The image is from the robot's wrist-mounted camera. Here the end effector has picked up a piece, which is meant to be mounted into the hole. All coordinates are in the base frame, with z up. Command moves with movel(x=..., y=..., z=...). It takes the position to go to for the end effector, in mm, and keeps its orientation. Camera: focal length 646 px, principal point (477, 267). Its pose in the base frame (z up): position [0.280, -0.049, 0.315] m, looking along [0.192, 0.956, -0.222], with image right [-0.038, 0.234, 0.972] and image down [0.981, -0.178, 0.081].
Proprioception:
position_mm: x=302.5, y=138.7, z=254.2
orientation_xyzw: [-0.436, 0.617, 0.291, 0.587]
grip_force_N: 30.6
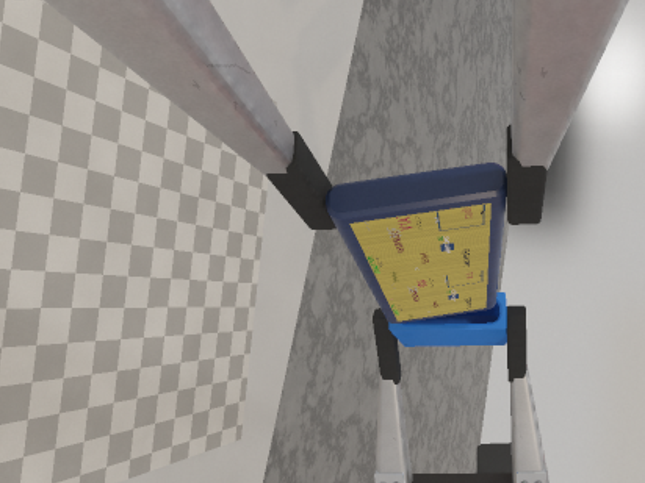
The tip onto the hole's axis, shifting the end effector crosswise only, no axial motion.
movel(x=298.5, y=140.8, z=253.9)

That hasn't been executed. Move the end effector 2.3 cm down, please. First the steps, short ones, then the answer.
Now at x=302.5, y=138.7, z=254.2
Move by x=0.0, y=0.0, z=-23.0
x: 302.5 + 0.0 = 302.5
y: 138.7 + 0.0 = 138.7
z: 254.2 - 23.0 = 231.2
Answer: movel(x=302.5, y=138.7, z=231.2)
